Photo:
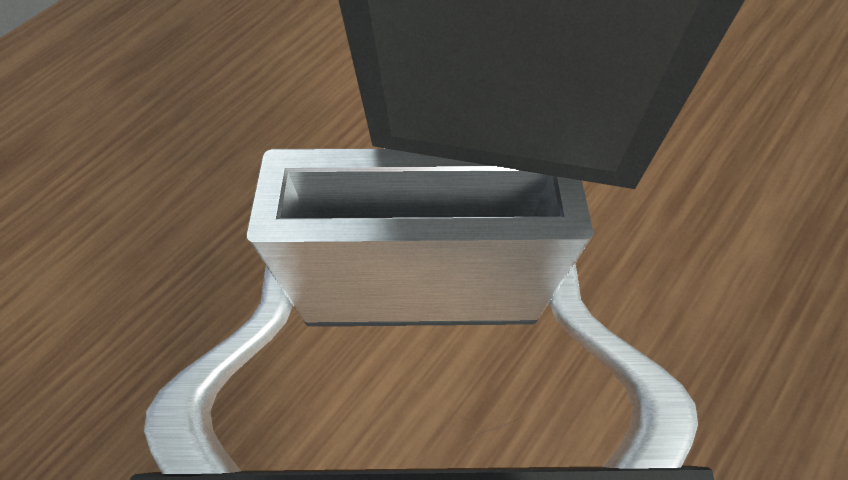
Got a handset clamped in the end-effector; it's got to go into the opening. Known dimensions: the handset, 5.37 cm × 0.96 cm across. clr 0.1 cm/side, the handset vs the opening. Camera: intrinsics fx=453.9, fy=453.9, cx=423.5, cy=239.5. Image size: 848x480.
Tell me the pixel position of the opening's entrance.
(420, 191)

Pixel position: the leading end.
(500, 151)

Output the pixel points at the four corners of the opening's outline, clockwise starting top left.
(287, 170), (552, 168), (561, 214), (279, 216)

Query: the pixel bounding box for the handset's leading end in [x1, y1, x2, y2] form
[377, 119, 630, 187]

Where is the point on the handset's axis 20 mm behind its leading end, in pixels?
(511, 74)

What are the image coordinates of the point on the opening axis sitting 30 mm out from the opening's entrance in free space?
(419, 71)

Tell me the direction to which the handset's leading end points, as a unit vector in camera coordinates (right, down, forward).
[0.06, 0.49, 0.87]

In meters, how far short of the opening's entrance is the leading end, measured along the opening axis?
0.0018 m

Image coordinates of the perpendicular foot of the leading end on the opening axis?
(420, 186)

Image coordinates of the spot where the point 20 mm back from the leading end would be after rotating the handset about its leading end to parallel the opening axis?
(518, 74)

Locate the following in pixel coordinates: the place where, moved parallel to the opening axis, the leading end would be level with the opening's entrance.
(499, 157)

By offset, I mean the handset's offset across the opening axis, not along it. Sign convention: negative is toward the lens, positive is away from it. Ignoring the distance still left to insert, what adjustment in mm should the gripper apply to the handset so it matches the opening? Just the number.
-11.3

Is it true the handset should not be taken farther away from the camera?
Yes

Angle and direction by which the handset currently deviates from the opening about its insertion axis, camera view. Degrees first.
15° clockwise

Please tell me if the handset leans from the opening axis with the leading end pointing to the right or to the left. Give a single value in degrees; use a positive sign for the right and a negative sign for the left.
3

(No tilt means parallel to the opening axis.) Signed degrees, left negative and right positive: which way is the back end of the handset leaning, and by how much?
-3°
